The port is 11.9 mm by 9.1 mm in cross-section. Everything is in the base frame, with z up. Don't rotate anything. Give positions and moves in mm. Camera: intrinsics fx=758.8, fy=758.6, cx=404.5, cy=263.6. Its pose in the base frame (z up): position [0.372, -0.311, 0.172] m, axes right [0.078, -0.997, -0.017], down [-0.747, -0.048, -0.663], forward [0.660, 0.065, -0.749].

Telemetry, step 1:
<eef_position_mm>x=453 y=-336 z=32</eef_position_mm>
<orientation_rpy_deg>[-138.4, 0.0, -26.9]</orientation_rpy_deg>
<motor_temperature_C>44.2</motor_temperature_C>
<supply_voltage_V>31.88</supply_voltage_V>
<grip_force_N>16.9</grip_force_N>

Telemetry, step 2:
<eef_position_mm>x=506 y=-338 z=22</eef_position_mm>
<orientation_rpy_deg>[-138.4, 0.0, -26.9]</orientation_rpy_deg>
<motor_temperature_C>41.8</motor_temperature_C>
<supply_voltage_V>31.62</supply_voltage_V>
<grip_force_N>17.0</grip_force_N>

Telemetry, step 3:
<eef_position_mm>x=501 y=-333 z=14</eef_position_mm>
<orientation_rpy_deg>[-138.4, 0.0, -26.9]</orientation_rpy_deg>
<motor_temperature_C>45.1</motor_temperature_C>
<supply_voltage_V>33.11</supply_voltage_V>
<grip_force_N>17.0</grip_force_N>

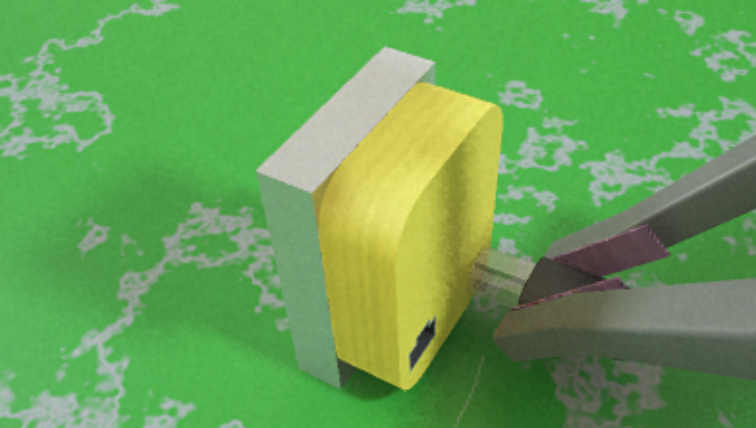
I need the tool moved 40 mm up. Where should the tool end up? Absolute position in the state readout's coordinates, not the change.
x=501 y=-333 z=54
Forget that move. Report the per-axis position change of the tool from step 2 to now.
x=-5 y=5 z=-8
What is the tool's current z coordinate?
14 mm
